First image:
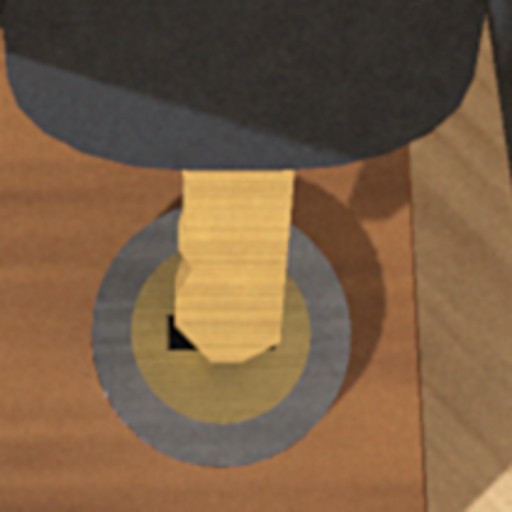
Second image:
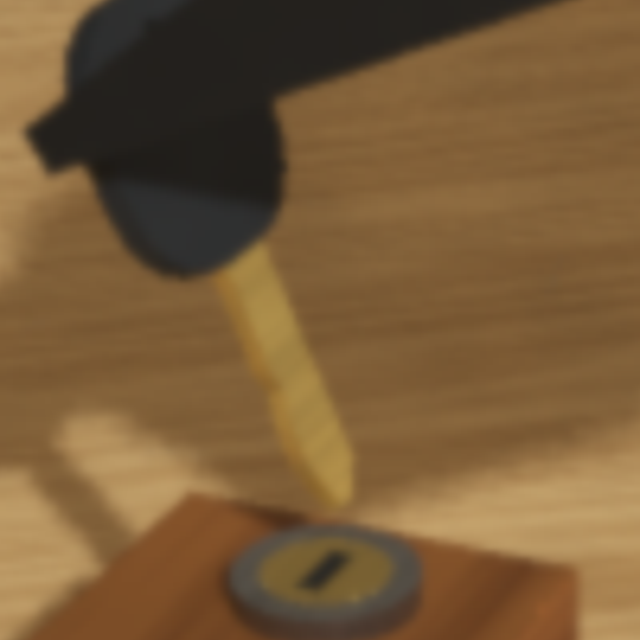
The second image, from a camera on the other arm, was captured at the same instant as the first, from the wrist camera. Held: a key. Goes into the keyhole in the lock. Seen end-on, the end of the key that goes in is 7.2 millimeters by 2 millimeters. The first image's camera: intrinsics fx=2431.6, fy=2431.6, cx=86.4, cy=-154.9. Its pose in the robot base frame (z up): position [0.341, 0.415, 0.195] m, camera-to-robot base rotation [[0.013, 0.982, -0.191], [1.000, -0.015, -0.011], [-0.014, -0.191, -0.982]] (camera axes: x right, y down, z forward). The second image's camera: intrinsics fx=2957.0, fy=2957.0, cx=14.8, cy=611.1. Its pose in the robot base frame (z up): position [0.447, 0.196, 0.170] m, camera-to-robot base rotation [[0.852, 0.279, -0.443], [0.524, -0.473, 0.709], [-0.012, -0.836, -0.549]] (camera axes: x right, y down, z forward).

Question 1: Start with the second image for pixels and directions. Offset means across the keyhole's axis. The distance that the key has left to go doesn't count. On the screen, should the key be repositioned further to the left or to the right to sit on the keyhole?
It should be repositioned further to the left.
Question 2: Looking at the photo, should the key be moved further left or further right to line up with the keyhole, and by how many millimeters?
Further left, 1.7 mm
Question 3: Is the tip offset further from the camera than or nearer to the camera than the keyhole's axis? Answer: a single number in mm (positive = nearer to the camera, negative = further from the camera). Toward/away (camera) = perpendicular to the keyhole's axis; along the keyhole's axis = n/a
0.9
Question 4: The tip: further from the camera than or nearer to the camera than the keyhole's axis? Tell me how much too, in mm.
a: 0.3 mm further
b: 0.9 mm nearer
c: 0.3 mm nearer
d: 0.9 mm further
b
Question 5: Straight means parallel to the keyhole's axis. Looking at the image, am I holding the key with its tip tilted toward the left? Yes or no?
No
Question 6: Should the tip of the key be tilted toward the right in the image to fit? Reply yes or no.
no
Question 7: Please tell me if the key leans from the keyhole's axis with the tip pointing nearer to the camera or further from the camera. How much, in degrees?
10° nearer
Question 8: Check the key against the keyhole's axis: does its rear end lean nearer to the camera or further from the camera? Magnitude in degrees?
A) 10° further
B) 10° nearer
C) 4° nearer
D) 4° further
A
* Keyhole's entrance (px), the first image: [220, 331]
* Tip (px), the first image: [226, 349]
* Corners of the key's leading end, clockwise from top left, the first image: [210, 336], [241, 336], [241, 361], [210, 361]
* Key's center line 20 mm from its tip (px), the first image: [232, 205]
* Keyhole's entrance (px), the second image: [325, 571]
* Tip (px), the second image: [339, 503]
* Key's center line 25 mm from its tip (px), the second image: [241, 272]
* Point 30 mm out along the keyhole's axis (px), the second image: [311, 295]
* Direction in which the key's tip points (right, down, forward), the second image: [0.41, 0.87, 0.29]
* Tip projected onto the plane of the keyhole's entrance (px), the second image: [343, 575]
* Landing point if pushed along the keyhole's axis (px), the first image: [221, 359]
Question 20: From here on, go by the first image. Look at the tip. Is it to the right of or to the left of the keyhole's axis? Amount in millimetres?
0.0 mm
